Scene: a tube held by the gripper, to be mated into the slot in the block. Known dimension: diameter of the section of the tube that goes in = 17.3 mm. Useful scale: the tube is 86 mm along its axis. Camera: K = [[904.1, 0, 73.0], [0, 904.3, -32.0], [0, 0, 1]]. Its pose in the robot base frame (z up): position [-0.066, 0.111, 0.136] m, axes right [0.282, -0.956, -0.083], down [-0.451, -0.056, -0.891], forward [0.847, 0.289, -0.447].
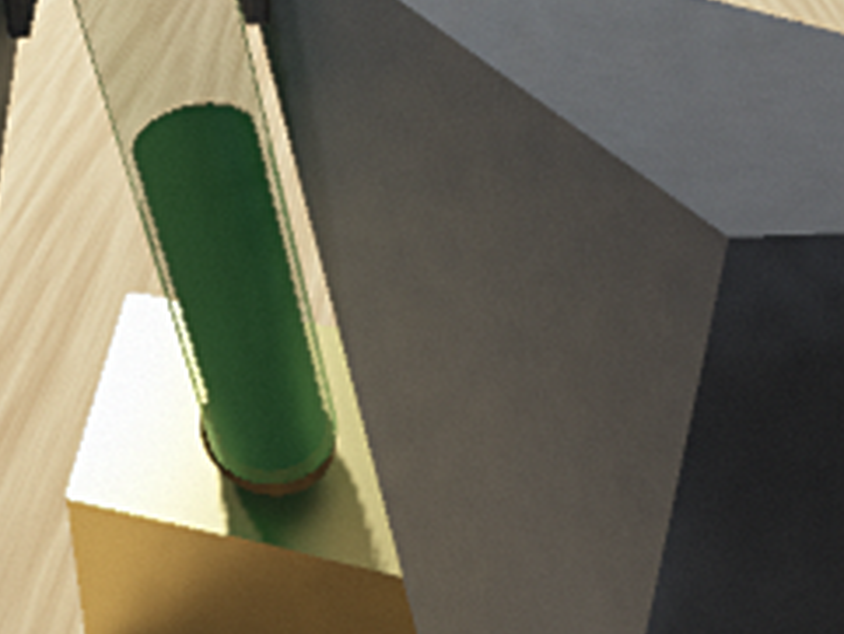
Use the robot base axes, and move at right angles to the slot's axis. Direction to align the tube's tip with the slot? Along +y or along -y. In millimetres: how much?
+y, 1.1 mm
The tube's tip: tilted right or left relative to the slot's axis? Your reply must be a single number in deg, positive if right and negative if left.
12
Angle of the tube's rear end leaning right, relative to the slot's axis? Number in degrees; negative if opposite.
-12
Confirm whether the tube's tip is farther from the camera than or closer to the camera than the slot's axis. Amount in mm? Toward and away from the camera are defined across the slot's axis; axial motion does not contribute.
Closer, 2.4 mm
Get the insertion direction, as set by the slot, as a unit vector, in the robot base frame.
[0.00, 0.00, -1.00]
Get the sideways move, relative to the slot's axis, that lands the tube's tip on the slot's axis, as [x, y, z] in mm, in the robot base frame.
[2.4, 1.1, 0.0]
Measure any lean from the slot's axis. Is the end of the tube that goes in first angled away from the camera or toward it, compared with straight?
toward
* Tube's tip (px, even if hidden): [273, 430]
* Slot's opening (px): [266, 429]
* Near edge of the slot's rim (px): [264, 494]
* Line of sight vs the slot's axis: 36°
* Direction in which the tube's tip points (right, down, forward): [0.27, 0.89, 0.35]
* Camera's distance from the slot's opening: 14.3 cm
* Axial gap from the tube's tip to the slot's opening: 3.5 mm
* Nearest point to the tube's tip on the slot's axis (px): [266, 413]
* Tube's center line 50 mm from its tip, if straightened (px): [280, 127]
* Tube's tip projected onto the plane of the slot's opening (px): [272, 447]
